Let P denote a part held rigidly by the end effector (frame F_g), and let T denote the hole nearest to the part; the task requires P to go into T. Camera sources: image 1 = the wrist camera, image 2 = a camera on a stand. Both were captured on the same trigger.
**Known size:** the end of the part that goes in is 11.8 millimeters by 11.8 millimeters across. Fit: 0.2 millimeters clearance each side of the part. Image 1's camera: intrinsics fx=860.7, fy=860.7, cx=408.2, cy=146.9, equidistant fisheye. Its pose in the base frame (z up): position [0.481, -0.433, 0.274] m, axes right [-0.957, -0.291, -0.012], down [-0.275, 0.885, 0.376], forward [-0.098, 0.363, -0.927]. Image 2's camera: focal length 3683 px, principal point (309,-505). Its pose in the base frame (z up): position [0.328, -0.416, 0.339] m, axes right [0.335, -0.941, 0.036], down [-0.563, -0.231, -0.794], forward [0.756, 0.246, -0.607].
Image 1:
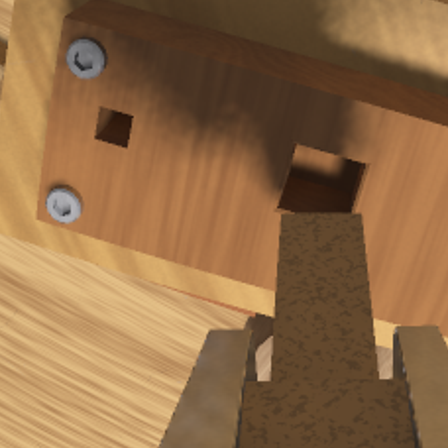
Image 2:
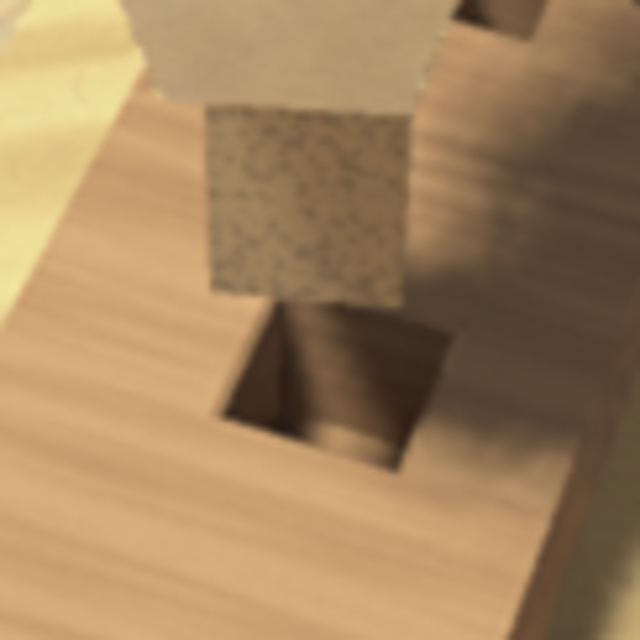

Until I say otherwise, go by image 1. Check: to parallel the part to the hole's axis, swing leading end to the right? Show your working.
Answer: Leading end at (321,245)
30 mm back along its center line: (324,370)
If it were straight, that would be at (296,364)
The difference has a component of 28.3 px to the right
At about 8.32 px/mm, that's 28.3 / 8.32 = 3.4 mm
Its back end leans asin(3.4 / 30) = 7° that way, so its leading end points to the left
Final answer: yes
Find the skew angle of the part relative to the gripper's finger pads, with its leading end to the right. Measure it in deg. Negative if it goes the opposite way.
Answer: 0
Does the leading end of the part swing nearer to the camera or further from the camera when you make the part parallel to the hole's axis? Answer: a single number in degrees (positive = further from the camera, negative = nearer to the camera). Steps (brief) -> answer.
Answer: Leading end at (321,245)
30 mm back along its center line: (324,370)
If it were straight, that would be at (296,364)
The difference has a component of 0.4 px further from the camera
At about 6.53 px/mm, that's 0.4 / 6.53 = 0.1 mm
Its back end leans asin(0.1 / 30) = 0° that way
Final answer: 0
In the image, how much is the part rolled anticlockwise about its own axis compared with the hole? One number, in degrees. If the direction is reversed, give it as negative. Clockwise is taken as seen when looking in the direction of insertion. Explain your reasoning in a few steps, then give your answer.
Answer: Across its leading end, its midline runs from (287,246) to (356,245)
Matched to the hole, that would run from (288,238) to (355,253)
So it's rolled about 15° anticlockwise
Final answer: 15
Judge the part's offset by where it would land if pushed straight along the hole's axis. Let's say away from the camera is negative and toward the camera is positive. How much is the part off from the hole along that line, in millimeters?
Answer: -1.8 mm
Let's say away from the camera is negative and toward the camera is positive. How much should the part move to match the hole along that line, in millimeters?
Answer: +1.8 mm
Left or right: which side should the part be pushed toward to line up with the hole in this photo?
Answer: left
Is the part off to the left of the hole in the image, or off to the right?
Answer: It's off to the right.
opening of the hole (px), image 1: (320,187)
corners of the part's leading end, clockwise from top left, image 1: (286,215), (356,214), (356,274), (288,275)
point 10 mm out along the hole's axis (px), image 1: (313,214)
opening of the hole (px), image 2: (339,370)
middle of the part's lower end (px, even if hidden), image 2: (312,227)
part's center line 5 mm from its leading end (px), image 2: (312,180)
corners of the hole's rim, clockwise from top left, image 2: (283,277), (456,328), (398,468), (219,412)
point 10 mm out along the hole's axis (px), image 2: (345,270)
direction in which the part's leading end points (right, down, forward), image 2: [0.00, 0.72, 0.69]
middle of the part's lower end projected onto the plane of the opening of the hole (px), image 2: (303,389)
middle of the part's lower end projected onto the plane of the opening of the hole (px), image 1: (331,200)
